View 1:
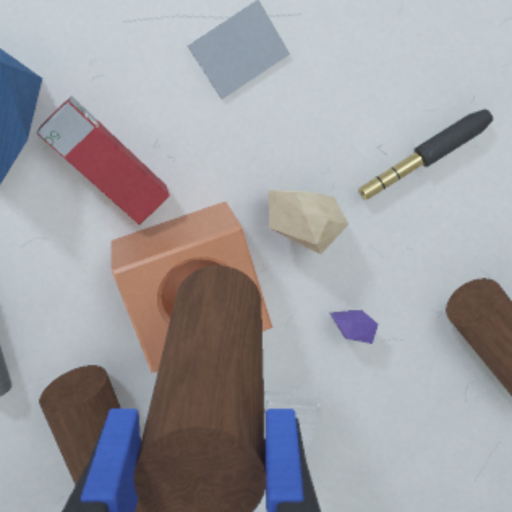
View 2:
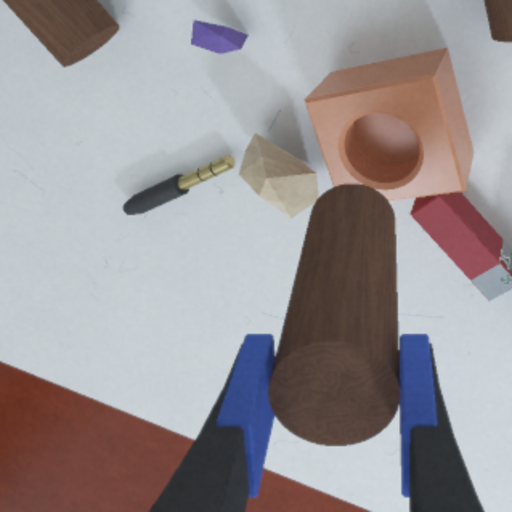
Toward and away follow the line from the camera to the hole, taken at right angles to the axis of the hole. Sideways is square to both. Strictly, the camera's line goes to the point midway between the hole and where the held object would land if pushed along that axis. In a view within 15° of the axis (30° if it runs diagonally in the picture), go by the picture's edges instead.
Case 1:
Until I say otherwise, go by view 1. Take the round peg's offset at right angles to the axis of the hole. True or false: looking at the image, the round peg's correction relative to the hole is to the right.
False

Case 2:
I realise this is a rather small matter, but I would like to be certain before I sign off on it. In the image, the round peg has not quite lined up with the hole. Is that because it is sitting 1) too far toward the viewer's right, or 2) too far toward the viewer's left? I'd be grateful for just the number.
1

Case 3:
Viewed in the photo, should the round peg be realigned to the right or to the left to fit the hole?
Left

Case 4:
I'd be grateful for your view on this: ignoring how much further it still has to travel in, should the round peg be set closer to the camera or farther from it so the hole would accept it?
farther

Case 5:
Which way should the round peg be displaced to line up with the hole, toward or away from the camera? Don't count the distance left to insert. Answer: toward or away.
away

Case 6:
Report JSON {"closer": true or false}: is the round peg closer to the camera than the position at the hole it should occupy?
{"closer": true}

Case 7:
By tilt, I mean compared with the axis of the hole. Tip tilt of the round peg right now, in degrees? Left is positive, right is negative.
-13°
